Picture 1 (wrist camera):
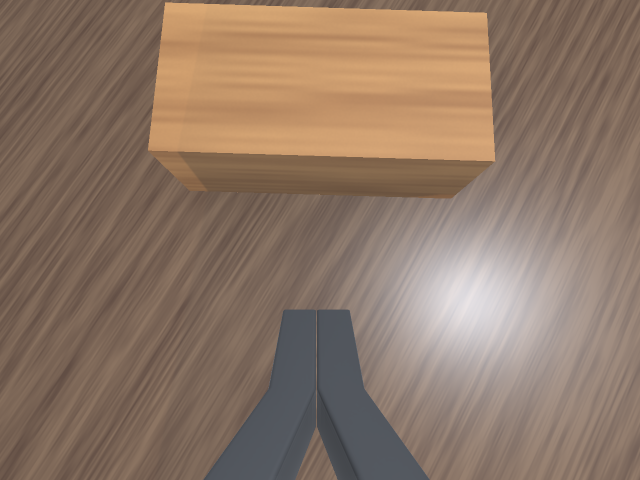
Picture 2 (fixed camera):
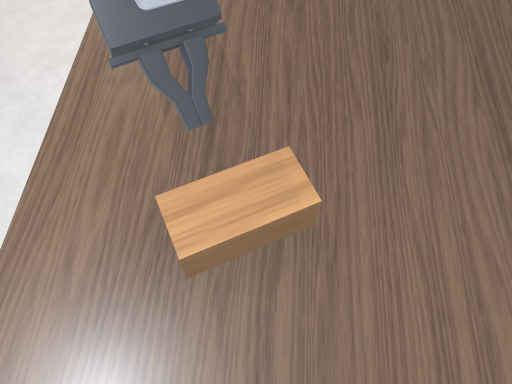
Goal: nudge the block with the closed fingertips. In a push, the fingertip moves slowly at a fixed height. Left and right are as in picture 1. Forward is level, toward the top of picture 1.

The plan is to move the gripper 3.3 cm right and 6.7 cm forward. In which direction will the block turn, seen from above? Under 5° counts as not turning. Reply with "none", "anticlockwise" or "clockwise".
anticlockwise
